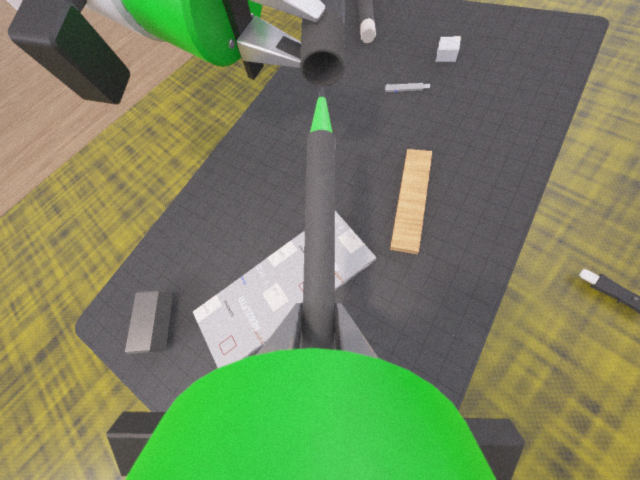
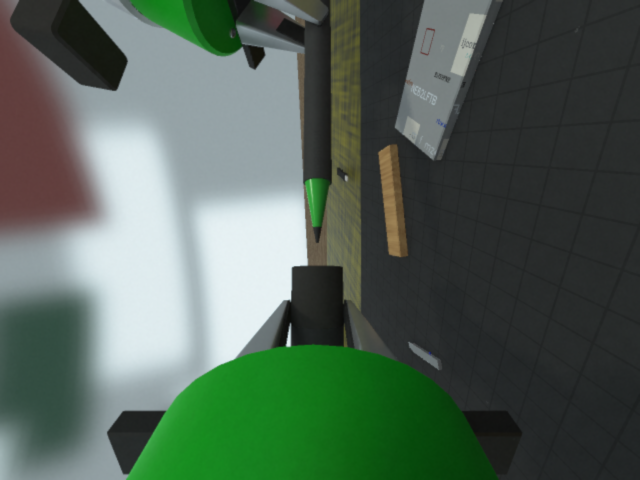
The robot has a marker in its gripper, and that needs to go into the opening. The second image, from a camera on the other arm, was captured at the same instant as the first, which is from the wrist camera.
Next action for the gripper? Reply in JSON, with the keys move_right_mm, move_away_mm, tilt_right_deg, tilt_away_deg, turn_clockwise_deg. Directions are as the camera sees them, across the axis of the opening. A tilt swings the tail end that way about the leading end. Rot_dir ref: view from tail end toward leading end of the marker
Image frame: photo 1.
{"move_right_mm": 0.0, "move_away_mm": 0.0, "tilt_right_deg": 0, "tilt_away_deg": 0, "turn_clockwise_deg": 0}
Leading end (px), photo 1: (322,87)
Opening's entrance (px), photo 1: (322,69)
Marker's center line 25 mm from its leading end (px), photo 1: (321,130)
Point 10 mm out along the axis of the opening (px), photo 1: (322,86)
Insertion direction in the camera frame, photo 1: [0.01, -0.98, 0.20]
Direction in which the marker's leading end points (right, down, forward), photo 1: [0.01, -0.98, 0.20]
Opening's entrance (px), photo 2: (317,266)
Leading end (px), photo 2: (317,242)
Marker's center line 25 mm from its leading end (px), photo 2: (317,191)
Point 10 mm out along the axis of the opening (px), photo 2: (317,245)
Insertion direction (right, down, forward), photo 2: [0.00, 0.99, -0.15]
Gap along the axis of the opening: 11.1 mm
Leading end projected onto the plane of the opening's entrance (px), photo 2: (317,266)
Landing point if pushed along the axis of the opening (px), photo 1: (322,69)
